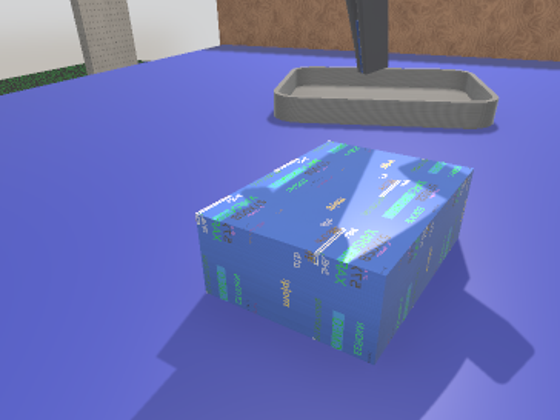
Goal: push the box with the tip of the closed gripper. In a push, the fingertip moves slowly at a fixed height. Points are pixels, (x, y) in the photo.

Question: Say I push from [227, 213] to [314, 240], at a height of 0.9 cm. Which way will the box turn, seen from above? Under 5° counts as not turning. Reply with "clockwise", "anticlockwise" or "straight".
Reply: straight
